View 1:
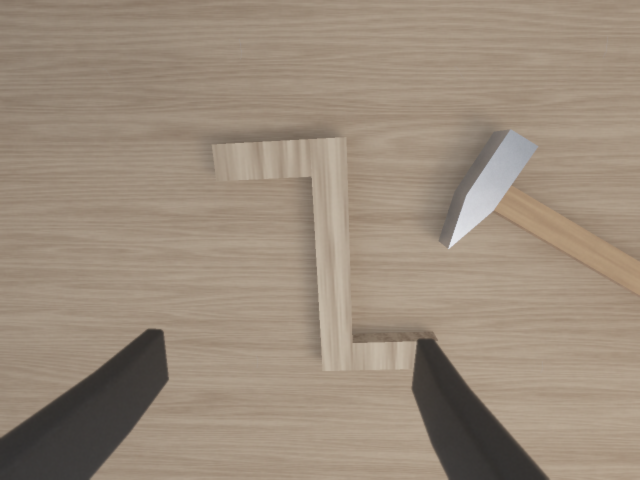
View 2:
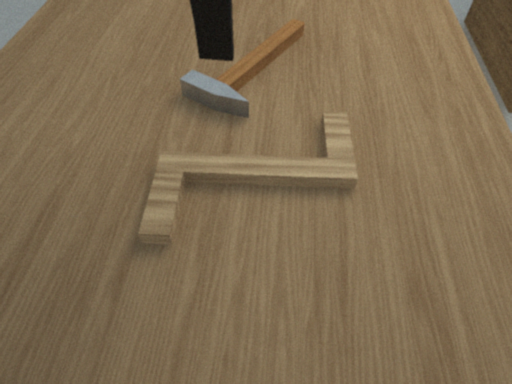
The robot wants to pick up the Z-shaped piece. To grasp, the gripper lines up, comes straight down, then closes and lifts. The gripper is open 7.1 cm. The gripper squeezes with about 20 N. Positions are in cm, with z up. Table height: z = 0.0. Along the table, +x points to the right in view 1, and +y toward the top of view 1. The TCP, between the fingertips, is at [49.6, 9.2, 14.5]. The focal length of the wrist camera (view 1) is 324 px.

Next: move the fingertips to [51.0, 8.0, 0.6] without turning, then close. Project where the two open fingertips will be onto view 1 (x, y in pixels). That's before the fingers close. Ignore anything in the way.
[284, 255] and [384, 258]

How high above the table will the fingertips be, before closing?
0.6 cm

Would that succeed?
Yes.

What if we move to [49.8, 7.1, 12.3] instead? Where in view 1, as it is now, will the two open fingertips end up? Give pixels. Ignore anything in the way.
[208, 372] and [402, 379]

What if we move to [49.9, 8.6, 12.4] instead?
[205, 336] and [406, 343]

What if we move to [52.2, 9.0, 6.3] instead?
[291, 268] and [425, 272]

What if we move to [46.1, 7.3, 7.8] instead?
[168, 309] and [308, 314]
